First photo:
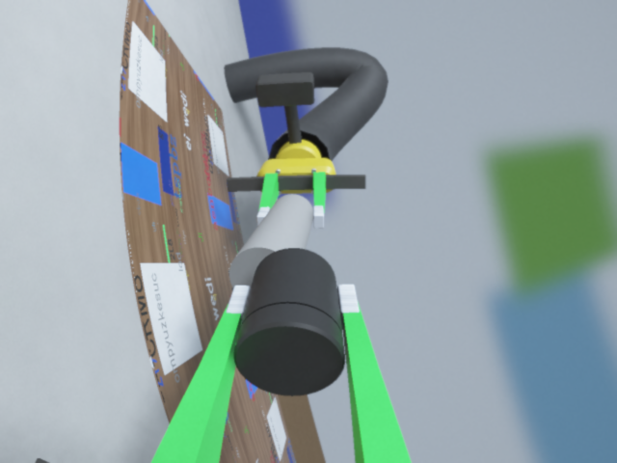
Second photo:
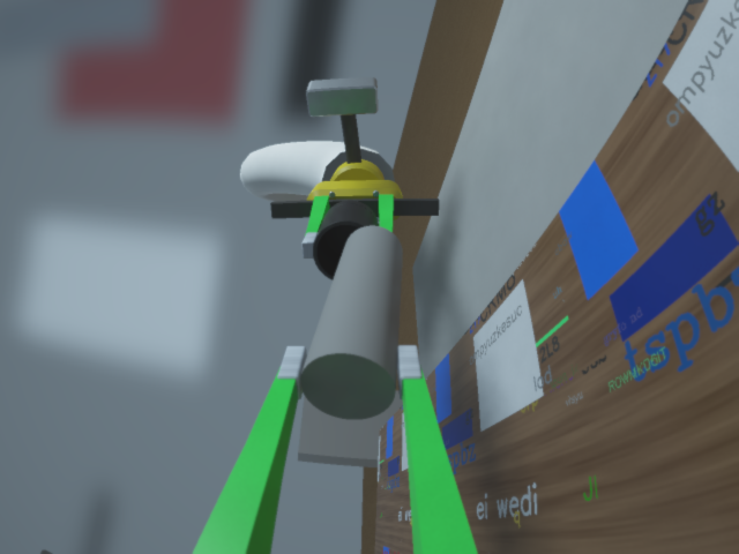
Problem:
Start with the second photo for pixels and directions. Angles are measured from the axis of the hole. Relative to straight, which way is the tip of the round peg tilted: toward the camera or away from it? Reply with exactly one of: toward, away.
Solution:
toward
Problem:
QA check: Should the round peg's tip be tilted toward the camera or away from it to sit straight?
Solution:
The tip should be tilted 5.7° away from the camera.
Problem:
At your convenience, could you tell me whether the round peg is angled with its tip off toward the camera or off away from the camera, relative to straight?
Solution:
Toward
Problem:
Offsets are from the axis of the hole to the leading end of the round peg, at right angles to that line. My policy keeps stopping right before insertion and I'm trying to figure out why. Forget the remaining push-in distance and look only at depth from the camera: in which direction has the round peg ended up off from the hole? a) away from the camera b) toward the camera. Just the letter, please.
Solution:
b
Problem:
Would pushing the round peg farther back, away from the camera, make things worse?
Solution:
No
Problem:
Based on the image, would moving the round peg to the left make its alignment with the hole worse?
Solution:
No
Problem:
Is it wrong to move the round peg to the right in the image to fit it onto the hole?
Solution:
Yes
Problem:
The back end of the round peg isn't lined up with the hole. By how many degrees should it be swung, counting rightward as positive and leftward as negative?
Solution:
+4.5°
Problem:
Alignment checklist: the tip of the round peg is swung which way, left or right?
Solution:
right
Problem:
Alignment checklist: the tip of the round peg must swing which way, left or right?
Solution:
left
